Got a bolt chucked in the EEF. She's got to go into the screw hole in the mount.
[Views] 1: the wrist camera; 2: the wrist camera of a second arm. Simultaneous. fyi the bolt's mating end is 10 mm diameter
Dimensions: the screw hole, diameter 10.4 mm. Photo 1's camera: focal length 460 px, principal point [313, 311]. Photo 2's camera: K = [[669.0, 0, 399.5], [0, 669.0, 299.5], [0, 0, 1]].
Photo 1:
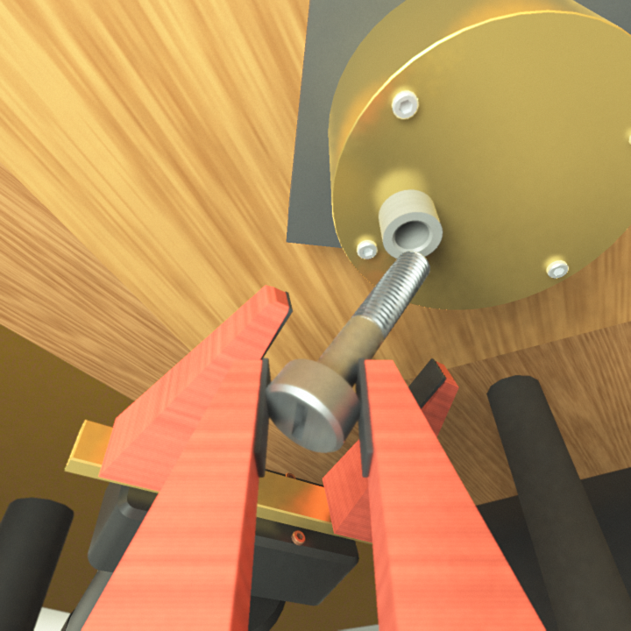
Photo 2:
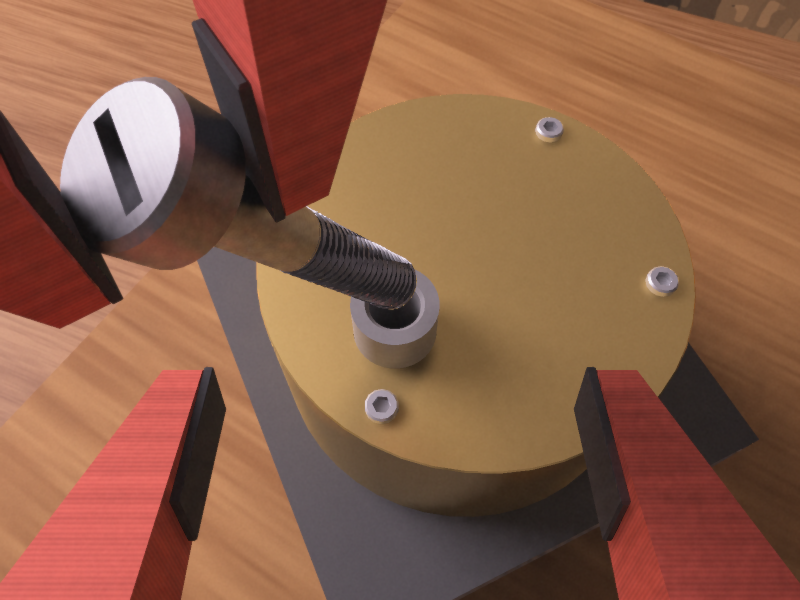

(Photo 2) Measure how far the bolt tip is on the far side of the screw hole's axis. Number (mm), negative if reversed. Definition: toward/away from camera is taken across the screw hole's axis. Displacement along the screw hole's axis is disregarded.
-1.8
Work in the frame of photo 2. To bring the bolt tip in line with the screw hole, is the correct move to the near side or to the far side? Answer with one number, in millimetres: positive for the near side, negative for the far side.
-1.8
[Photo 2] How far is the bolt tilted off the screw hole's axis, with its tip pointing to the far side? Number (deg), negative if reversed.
15
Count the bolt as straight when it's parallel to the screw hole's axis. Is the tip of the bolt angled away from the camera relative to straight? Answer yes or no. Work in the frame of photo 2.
yes
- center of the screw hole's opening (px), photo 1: [412, 237]
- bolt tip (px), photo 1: [413, 265]
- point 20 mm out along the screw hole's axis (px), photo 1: [423, 281]
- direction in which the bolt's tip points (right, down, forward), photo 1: [0.51, -0.58, 0.63]
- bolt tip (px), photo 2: [393, 283]
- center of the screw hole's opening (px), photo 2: [394, 303]
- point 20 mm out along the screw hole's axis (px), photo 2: [394, 250]
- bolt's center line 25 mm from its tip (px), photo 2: [316, 249]
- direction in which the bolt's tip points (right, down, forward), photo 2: [0.45, 0.18, 0.87]
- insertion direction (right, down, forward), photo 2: [0.00, 0.46, 0.89]
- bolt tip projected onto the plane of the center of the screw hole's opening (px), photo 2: [393, 311]
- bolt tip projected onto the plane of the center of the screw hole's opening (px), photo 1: [407, 241]
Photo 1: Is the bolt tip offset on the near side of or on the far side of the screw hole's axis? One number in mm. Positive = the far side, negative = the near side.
1.0
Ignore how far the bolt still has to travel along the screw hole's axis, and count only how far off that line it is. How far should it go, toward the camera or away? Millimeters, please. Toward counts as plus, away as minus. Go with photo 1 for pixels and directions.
+1.0 mm
